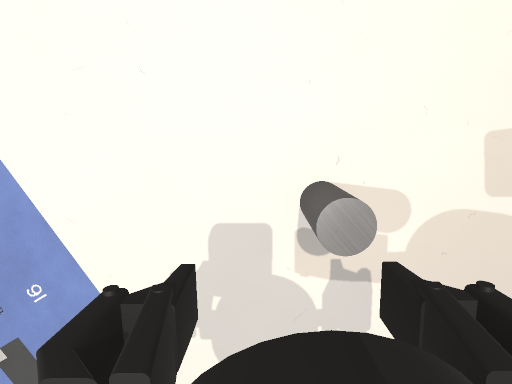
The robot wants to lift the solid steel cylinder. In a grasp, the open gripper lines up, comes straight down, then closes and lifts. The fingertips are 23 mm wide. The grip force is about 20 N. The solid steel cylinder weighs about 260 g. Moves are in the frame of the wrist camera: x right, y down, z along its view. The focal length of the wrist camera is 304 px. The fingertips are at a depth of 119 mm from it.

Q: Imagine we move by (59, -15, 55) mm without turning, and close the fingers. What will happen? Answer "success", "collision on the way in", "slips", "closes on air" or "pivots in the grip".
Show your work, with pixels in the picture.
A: Open fingertips: (318, 235) and (445, 233)
Their height above the table: 22 mm
Way in: a finger hits the solid steel cylinder at (320, 234).
Answer: collision on the way in

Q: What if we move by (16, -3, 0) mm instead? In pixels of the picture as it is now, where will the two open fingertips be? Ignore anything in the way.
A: (236, 285) and (420, 283)

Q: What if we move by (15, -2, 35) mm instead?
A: (240, 265) and (382, 263)
